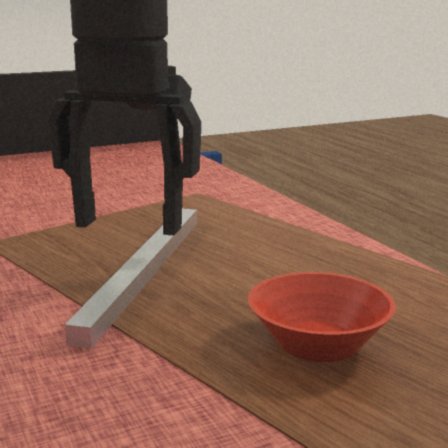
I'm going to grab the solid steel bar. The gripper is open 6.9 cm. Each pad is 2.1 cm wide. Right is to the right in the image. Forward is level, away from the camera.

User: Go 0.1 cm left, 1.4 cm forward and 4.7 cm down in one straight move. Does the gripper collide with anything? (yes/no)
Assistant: yes
